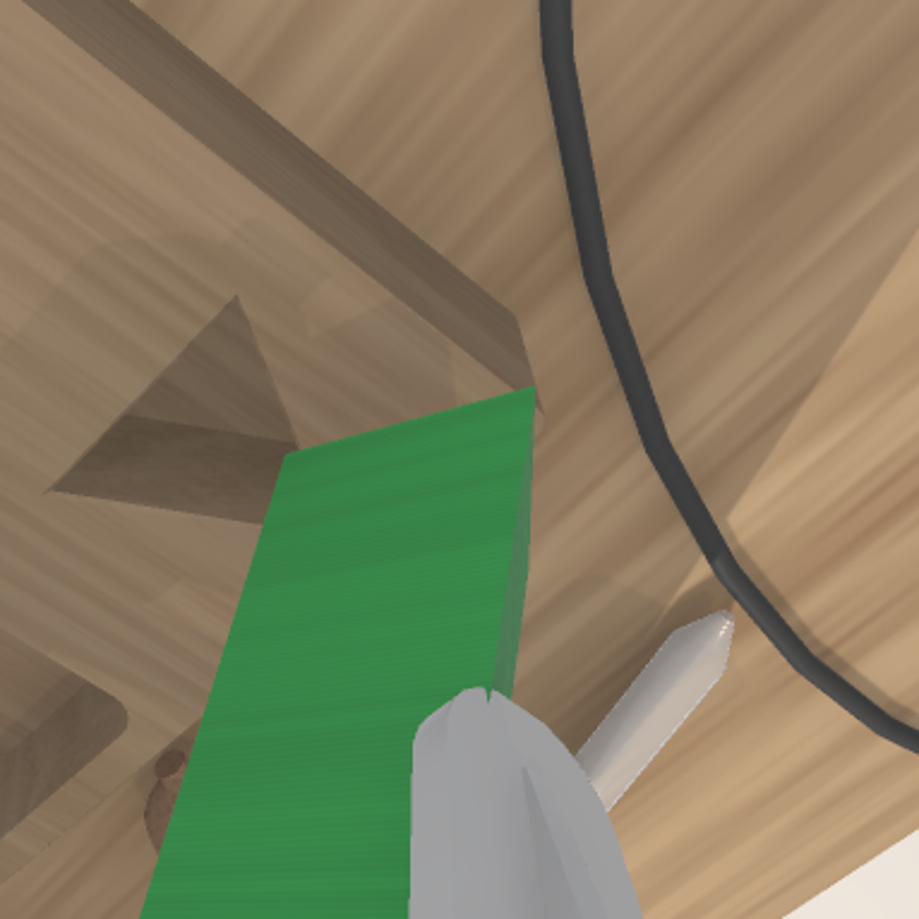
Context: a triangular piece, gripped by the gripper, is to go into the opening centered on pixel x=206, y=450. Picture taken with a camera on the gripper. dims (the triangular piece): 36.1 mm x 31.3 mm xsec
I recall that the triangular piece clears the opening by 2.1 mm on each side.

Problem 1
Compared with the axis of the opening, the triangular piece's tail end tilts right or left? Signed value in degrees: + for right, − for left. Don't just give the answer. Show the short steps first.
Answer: Leading end at (446, 474)
50 mm back along its center line: (367, 874)
If it were straight, that would be at (498, 812)
The difference has a component of 122.9 px left
At about 10.71 px/mm, that's 122.9 / 10.71 = 11.5 mm
Its tail end leans asin(11.5 / 50) = 13° that way, so its leading end points right
Final answer: -13
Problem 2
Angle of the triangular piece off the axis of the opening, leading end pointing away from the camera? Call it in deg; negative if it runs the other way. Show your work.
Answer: If it were straight, the triangular piece would be seen about 37° from end-on
It's seen about 52° from end-on
Its tail end leans 52 - 37 = 15° away from the camera, so its leading end points towards the camera
Final answer: -15
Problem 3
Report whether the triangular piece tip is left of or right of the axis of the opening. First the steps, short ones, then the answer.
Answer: Leading end at (446, 474), opening at (206, 450)
Gap along the axis ≈ 21.8 mm
Pushed straight in, it lands at (432, 379)
Its miss has a component of 225.9 px right
Scale that way ≈ 7.03 px/mm
Offset = 225.9 / 7.03 = 32.1 mm
Final answer: Right
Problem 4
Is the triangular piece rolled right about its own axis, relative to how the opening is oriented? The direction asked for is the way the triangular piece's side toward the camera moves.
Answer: Yes
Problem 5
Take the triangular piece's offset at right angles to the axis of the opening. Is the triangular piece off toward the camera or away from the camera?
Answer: toward the camera
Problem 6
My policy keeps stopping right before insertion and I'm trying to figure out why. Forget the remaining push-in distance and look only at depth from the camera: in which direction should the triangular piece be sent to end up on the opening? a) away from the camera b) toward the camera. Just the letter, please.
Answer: a
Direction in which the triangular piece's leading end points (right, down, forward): [0.25, -0.69, 0.68]
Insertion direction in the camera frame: [0.03, -0.50, 0.87]
